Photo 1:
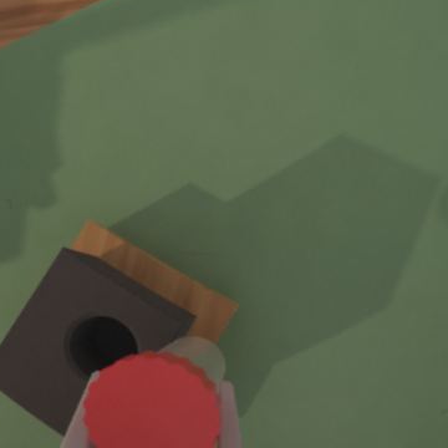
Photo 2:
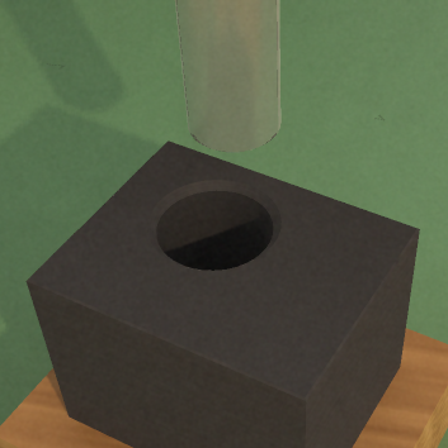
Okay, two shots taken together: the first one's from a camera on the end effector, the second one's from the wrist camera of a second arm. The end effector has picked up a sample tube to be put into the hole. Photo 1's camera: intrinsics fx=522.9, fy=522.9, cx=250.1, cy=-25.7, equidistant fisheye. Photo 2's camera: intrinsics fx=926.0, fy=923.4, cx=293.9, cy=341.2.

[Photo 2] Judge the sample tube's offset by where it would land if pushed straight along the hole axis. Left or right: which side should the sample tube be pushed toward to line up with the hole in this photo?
left

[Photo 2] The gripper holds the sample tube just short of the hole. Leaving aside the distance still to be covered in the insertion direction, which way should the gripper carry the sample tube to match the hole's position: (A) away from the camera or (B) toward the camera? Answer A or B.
B
